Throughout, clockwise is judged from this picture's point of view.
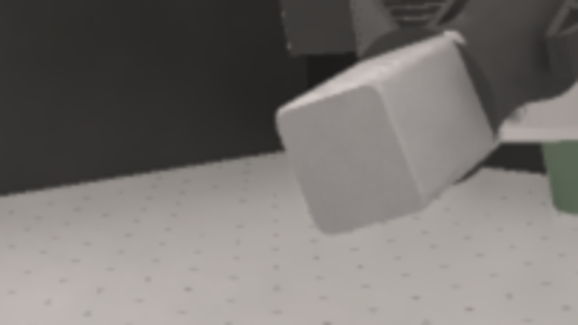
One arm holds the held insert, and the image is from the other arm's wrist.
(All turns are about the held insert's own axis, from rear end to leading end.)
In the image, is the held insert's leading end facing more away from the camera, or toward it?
toward
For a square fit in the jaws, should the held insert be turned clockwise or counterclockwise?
clockwise
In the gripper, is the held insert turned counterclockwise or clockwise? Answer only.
counterclockwise
